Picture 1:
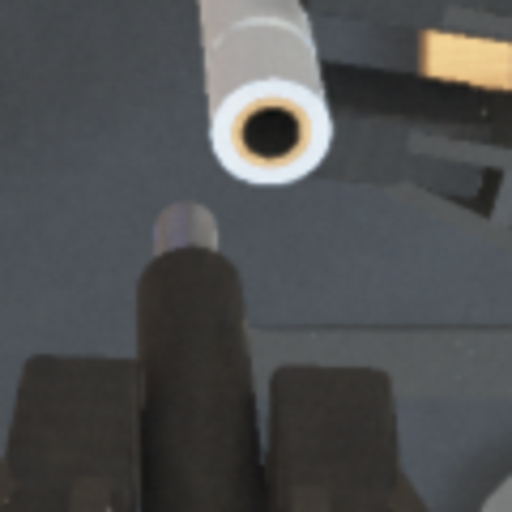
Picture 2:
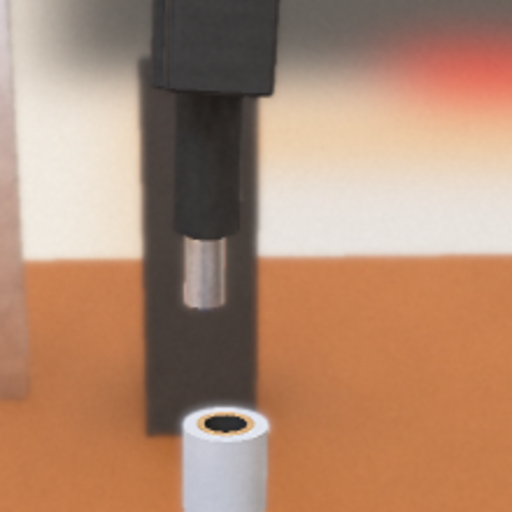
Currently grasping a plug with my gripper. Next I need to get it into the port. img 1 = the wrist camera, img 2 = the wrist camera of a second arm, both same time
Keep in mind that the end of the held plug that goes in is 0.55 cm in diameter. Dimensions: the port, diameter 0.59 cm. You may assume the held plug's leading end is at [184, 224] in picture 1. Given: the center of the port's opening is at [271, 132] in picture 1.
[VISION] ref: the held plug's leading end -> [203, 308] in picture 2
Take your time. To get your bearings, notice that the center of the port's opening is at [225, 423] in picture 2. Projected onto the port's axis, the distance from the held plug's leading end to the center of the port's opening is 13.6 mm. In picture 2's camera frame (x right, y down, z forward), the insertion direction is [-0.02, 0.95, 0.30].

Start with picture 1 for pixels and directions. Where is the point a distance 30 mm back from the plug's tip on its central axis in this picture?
[199, 432]
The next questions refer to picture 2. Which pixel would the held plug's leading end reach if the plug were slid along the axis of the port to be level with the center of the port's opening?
[203, 399]
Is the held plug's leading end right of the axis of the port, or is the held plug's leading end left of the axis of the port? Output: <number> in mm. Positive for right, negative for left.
-3
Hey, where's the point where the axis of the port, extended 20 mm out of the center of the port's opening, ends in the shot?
[227, 280]
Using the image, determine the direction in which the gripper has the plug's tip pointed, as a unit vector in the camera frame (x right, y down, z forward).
[-0.04, 0.95, 0.30]
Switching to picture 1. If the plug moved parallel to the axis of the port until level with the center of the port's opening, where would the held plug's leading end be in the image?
[180, 148]
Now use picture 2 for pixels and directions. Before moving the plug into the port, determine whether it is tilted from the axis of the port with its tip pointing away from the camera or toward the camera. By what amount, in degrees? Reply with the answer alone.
0 deg
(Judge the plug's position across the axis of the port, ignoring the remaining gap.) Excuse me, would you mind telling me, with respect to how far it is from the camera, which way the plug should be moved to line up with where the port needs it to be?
Nearer the camera
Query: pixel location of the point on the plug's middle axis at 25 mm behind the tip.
[208, 125]
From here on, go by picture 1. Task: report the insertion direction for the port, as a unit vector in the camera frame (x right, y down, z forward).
[-0.07, -0.39, 0.92]
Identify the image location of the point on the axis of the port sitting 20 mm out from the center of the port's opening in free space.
[288, 246]
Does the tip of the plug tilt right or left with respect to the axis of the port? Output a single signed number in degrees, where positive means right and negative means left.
0
